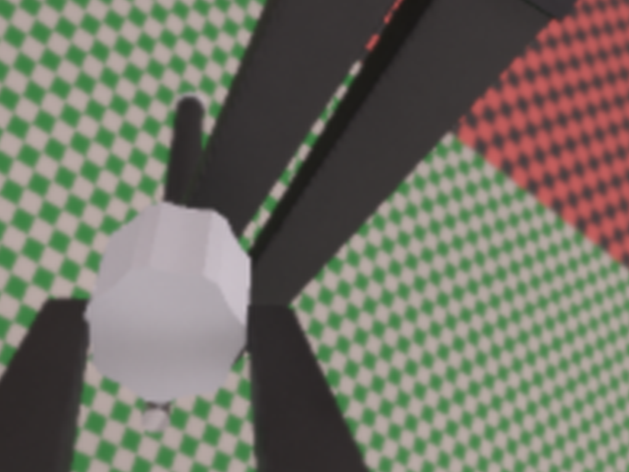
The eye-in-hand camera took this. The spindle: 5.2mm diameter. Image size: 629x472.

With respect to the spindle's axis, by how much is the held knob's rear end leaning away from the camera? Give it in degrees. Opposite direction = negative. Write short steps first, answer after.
If it were straight, the held knob would be seen about 28° from end-on
It's seen about 29° from end-on
Its rear end leans 29 - 28 = 1° away from the camera, so its leading end points towards the camera
=> 1
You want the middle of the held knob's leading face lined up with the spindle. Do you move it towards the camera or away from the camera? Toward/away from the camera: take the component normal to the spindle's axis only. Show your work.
Leading end at (177, 266), spindle at (155, 421)
Gap along the axis ≈ 1.3 mm
Pushed straight on, it lands at (177, 262)
Its miss has a component of 159.4 px towards the camera
Scale that way ≈ 4.86 px/mm
Offset = 159.4 / 4.86 = 32.8 mm
=> Away
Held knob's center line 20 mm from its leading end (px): (165, 330)
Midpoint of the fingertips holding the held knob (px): (170, 311)
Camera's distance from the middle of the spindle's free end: 20.7 cm
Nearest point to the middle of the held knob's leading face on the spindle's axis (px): (154, 425)
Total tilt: 2°
